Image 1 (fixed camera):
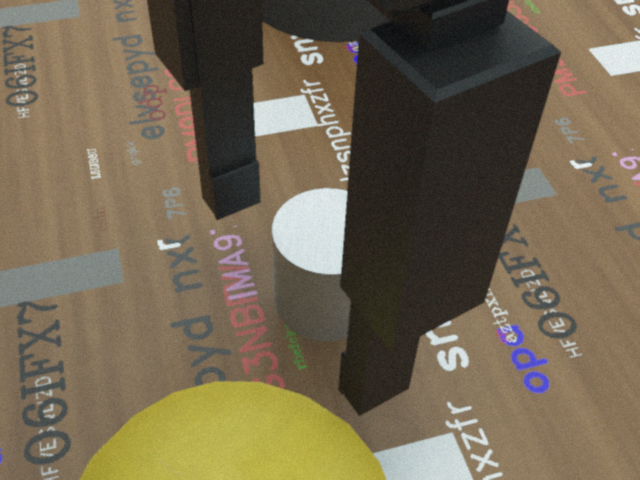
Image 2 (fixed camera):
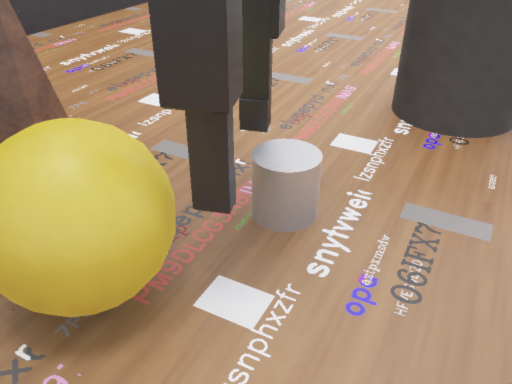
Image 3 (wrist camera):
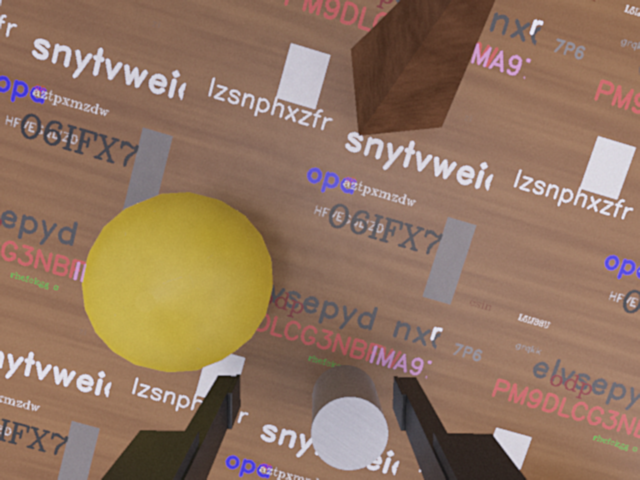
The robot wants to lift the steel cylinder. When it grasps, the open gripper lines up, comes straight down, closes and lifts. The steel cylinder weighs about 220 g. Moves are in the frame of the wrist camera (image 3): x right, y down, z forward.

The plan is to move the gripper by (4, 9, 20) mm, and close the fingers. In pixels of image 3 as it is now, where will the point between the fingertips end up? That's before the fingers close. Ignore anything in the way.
(324, 393)

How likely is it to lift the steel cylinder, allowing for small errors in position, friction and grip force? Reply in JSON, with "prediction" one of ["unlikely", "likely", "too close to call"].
{"prediction": "likely"}
